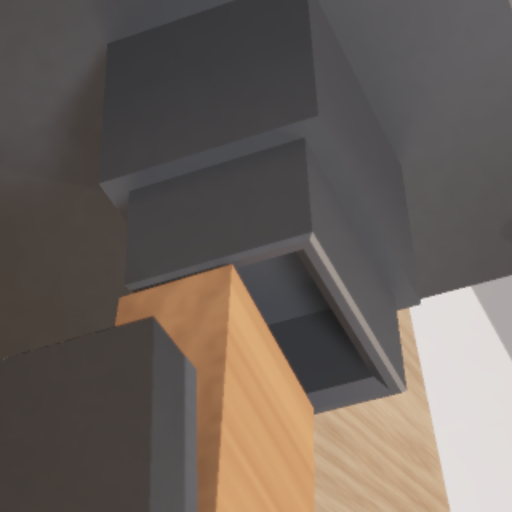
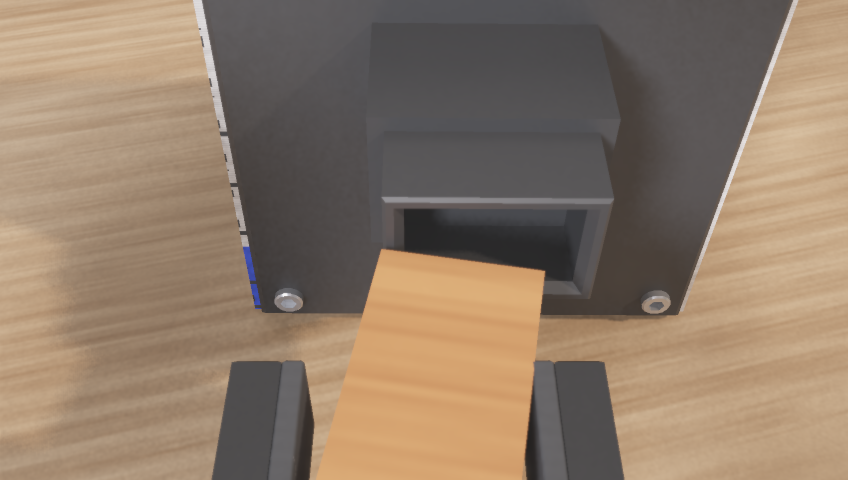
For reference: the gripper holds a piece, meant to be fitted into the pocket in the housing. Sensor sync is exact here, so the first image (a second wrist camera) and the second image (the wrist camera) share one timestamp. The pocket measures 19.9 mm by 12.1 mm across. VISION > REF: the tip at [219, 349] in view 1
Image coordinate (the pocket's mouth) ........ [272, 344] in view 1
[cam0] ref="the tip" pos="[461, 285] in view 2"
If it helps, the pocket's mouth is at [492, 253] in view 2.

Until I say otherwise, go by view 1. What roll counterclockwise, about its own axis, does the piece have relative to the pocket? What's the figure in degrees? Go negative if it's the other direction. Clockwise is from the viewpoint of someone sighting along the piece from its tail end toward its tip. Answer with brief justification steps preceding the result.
Across its tip, its midline runs from [172, 362] to [267, 335]
Matched to the pocket, that would run from [172, 362] to [267, 336]
So it's rolled about 1° counterclockwise
Final answer: 1
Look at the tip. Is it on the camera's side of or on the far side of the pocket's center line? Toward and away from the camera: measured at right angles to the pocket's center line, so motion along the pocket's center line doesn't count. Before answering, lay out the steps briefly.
View 1: tip at [219, 349], pocket at [272, 344]
View 2: tip at [461, 285], pocket at [492, 253]
Let g be the gap along the axis, d the offset away from view 1's camera, and s the offset to the right in view 1
s ≈ -4.6 mm
In view 1 it looks 0.2 mm out along the axis: 0.81 g + 0.59 d + 0.01 s = 0.2
In view 2 it looks -3.8 mm across the axis (right is positive): 0.88 d + 0.48 s = -3.8
Solving: g = 1.6 mm, d = -1.8 mm
Final answer: camera's side
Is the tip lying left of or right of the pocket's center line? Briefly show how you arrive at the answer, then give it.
Tip at [219, 349], pocket at [272, 344]
Gap along the axis ≈ 1.7 mm
Pushed straight in, it lands at [219, 333]
Its miss has a component of 52.9 px left
Scale that way ≈ 11.42 px/mm
Offset = 52.9 / 11.42 = 4.6 mm
Final answer: left
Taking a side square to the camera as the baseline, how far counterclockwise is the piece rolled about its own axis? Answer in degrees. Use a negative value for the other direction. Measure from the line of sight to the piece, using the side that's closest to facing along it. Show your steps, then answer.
Across its tip, its midline runs from [172, 362] to [267, 335]
Square to the camera, that would run from [167, 345] to [271, 352]
So it's rolled about 27° counterclockwise
Final answer: 27
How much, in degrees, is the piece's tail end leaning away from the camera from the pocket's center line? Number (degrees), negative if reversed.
-10
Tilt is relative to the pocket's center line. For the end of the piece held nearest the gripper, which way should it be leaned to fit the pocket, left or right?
right
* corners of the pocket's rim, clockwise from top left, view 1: [162, 297], [295, 260], [374, 386], [252, 417]
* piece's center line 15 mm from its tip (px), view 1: [209, 486]
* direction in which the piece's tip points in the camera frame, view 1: [0.06, -0.58, 0.81]
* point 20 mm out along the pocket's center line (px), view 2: [504, 407]
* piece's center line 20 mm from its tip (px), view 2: [432, 437]
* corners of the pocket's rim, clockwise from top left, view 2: [403, 215], [589, 216], [573, 288], [404, 287]
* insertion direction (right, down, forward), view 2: [0.00, -0.73, 0.68]
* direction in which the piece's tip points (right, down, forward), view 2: [0.18, -0.72, 0.68]
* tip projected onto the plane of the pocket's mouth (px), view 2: [460, 274]
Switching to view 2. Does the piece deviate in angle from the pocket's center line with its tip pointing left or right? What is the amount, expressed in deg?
right, 10 deg
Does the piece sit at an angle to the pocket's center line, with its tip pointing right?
yes
